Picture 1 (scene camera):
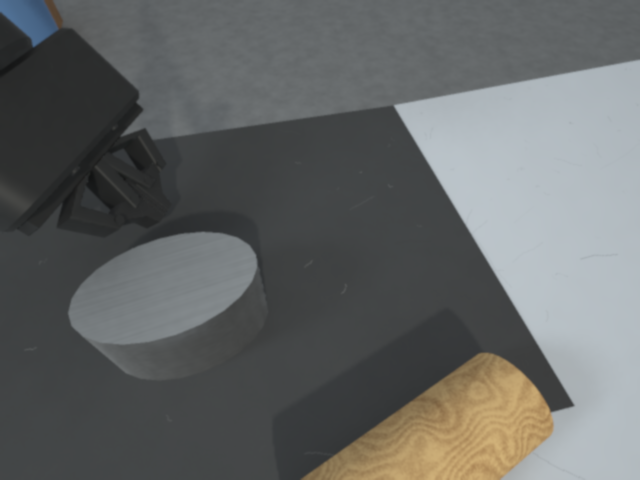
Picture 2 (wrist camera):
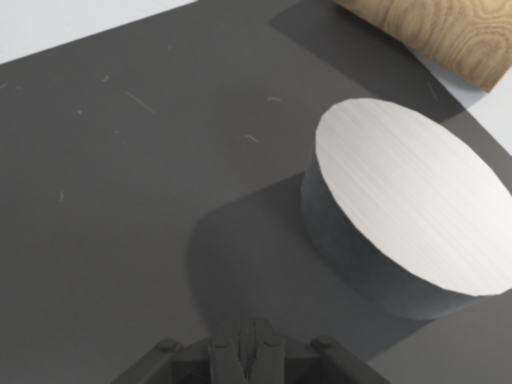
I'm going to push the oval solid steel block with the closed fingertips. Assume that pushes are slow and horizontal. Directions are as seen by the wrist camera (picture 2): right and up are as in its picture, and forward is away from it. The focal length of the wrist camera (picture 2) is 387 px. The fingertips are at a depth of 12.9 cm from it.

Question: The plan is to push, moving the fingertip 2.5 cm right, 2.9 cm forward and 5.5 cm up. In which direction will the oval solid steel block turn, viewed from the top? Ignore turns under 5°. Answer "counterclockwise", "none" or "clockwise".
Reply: clockwise

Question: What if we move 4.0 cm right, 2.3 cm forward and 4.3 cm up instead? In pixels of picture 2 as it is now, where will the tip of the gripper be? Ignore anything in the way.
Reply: [350, 206]

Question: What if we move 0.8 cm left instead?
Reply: [223, 338]

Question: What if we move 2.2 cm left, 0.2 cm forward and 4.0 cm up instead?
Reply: [183, 219]
